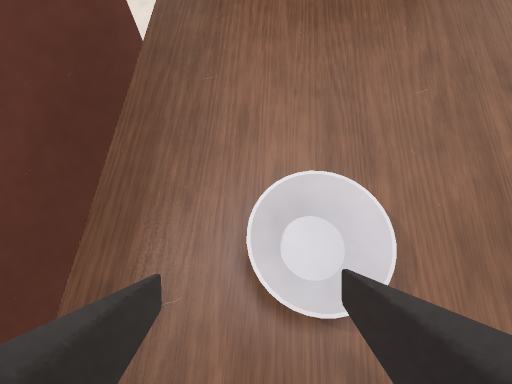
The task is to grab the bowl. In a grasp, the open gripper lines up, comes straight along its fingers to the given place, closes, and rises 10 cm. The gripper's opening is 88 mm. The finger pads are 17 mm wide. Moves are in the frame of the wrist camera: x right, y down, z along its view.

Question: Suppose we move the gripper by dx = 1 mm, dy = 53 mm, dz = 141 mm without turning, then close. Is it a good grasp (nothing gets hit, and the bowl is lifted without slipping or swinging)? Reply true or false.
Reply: false

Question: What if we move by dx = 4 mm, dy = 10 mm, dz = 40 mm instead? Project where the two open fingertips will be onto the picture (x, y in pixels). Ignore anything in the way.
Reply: (188, 284) and (329, 280)
